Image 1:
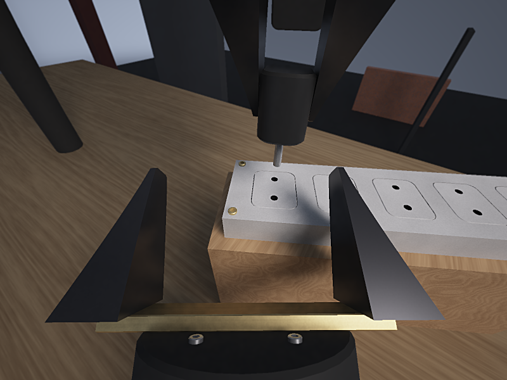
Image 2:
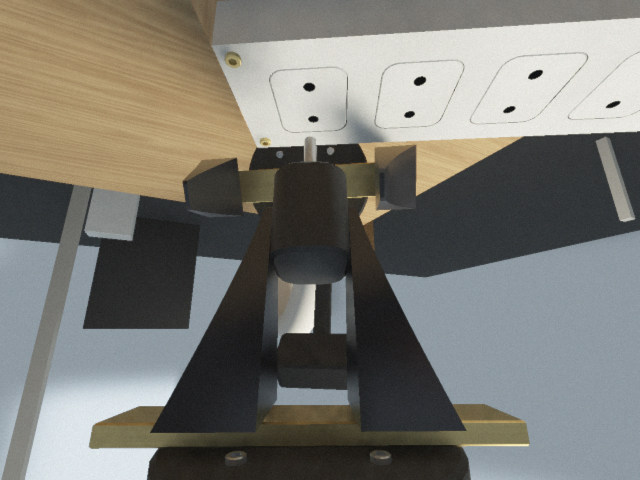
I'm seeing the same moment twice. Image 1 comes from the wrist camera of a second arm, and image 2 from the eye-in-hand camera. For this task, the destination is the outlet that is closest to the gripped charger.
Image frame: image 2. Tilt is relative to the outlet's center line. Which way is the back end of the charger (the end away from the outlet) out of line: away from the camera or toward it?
Toward it
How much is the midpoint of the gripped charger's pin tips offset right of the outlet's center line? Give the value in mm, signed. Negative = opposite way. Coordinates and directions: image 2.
-0.2
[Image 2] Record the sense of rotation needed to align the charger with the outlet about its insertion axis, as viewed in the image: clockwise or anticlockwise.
anticlockwise
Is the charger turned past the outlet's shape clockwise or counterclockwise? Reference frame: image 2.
clockwise
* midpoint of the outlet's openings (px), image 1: [274, 188]
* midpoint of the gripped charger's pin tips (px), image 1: [277, 158]
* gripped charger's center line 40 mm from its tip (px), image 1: [286, 86]
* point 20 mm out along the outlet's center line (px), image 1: [277, 164]
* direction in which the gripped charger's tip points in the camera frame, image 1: [-0.05, 0.81, 0.59]
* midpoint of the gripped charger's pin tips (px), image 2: [310, 156]
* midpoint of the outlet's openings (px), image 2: [311, 104]
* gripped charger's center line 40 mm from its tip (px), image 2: [311, 249]
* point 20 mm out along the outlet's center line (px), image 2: [311, 145]
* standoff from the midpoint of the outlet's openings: 24.9 mm
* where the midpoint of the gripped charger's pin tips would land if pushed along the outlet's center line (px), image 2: [311, 104]
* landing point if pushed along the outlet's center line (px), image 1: [274, 188]
